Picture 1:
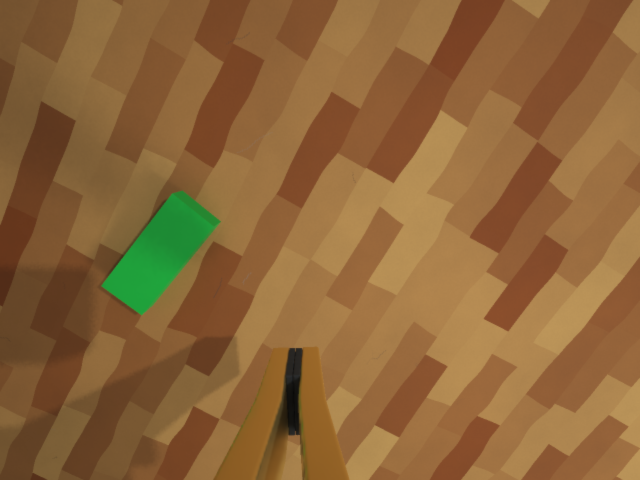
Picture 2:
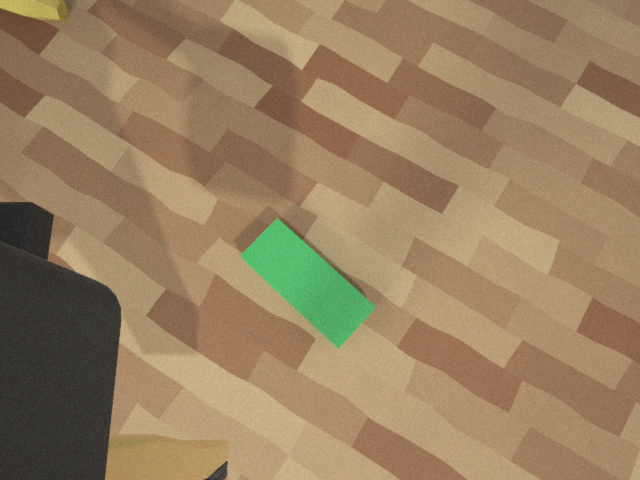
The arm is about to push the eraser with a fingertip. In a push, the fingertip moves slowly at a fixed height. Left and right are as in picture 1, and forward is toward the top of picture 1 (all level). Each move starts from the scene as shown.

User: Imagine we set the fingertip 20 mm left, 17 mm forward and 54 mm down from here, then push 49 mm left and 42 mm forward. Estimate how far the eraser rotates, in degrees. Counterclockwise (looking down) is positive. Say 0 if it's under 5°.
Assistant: 57

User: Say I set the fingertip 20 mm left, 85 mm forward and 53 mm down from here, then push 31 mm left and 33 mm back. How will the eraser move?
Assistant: It slides along with almost no turn.

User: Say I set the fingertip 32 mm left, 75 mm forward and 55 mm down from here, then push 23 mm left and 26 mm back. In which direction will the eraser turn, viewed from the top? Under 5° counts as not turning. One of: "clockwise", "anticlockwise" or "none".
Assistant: none

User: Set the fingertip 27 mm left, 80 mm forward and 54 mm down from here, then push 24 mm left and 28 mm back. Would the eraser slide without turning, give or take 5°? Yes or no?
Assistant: Yes

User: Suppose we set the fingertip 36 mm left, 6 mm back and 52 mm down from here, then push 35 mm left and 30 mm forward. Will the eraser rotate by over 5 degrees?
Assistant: Yes.

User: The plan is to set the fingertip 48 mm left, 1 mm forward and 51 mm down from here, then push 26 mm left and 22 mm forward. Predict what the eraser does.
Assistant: It slides, and turns clockwise by about 35° (seen from above).

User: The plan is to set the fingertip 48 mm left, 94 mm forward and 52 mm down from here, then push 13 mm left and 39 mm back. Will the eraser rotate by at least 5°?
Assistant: No

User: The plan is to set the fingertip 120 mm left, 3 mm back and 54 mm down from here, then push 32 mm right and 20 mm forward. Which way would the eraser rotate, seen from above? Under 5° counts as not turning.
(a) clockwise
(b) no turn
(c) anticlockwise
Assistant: b

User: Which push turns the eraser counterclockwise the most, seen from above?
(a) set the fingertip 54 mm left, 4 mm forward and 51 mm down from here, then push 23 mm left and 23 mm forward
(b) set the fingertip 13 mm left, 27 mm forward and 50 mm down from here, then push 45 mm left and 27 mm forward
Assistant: (b)

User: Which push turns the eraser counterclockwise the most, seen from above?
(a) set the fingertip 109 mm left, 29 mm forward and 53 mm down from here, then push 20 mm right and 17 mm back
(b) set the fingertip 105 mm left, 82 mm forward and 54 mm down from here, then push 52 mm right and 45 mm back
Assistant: (a)
